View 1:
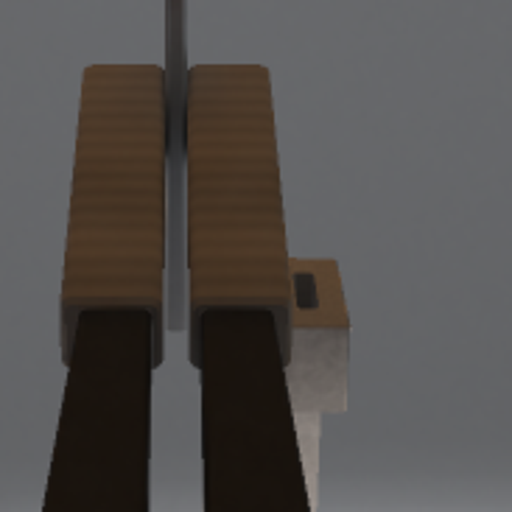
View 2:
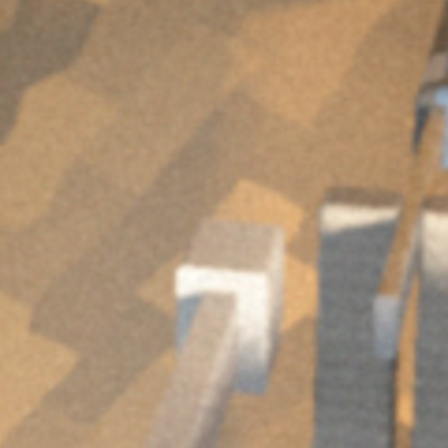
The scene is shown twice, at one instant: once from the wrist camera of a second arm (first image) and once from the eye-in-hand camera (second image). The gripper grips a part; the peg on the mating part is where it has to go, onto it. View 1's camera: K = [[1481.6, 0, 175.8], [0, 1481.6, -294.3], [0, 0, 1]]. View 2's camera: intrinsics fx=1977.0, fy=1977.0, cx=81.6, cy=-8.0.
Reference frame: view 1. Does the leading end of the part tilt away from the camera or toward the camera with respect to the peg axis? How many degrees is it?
3.7° away

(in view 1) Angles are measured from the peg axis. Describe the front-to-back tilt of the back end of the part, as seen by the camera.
Leaning toward the camera
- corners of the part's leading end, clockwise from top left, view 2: (198, 216), (284, 224), (282, 340), (198, 331)
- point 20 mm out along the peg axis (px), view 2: (361, 420)

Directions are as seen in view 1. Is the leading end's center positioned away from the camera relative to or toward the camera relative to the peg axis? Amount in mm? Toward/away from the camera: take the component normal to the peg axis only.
5 mm away

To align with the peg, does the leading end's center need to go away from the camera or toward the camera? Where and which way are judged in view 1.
toward
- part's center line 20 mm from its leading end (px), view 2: (205, 377)
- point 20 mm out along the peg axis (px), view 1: (176, 452)
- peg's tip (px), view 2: (386, 327)
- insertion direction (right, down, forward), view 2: [0.26, -0.29, 0.92]
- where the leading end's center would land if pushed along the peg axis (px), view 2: (242, 276)

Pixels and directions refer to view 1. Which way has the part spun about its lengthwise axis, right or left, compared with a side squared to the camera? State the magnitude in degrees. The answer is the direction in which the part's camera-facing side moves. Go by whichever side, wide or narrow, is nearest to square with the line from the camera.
7.0° right

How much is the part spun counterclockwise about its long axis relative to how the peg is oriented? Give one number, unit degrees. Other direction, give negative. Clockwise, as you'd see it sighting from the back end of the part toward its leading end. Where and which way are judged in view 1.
-0.8
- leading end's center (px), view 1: (305, 290)
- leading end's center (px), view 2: (241, 278)
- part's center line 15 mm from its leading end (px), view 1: (301, 401)
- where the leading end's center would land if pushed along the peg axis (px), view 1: (305, 285)
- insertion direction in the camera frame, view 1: [0.00, -0.96, -0.28]
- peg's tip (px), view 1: (176, 310)
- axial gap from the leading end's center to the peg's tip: 1 mm
